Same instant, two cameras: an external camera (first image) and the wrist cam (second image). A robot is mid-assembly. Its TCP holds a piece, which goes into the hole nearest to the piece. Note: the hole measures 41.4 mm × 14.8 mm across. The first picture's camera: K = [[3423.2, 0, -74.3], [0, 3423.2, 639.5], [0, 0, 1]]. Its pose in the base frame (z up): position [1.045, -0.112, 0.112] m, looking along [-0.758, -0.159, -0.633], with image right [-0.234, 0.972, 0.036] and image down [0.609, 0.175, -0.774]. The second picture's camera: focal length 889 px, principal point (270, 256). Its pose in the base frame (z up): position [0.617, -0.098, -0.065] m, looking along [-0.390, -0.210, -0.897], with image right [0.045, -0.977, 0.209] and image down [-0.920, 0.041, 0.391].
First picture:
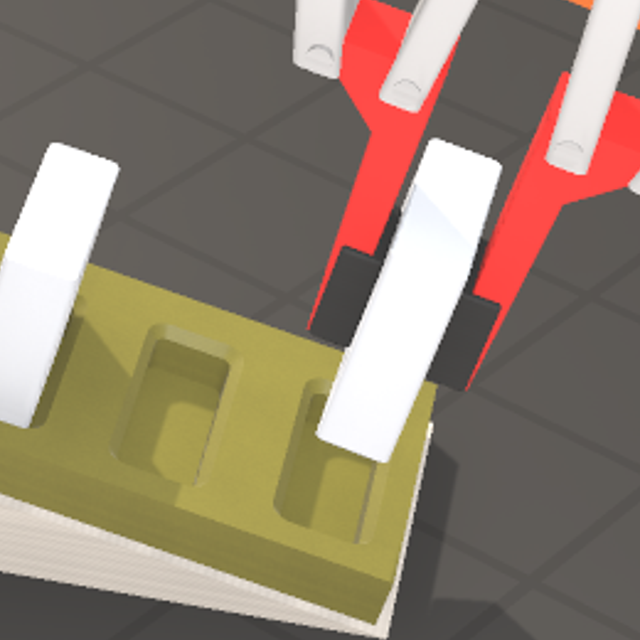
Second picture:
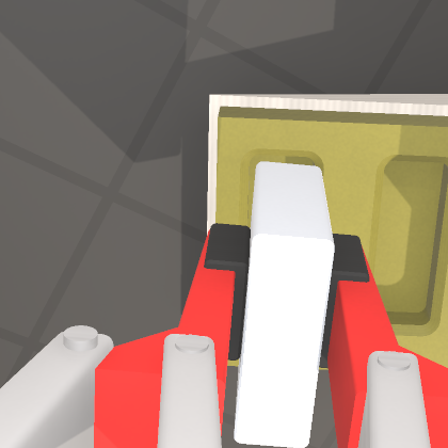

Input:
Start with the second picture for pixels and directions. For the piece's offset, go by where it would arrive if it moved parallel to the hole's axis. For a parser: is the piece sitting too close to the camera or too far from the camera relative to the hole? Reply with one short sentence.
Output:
It is too close to the camera.

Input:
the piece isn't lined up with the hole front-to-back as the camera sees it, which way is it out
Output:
forward, toward the camera

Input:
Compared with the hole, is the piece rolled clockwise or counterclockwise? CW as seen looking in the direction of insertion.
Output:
Clockwise
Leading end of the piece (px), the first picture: (371, 389)
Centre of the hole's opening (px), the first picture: (338, 459)
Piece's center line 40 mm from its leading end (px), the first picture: (448, 206)
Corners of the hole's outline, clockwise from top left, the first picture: (316, 382), (392, 408), (361, 539), (281, 511)
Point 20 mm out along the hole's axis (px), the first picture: (374, 373)
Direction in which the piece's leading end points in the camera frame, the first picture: [-0.24, 0.72, 0.65]
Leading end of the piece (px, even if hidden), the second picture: (279, 254)
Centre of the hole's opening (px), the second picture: (278, 244)
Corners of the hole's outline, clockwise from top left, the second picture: (249, 156), (315, 159), (304, 324), (243, 321)
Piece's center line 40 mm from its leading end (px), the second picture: (281, 347)
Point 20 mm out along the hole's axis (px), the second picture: (278, 279)
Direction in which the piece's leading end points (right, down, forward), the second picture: [0.00, -0.39, 0.92]
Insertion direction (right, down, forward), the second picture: [0.00, -0.39, 0.92]
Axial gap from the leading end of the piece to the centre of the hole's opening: 20.7 mm
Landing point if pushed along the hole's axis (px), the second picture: (278, 219)
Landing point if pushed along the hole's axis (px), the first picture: (334, 478)
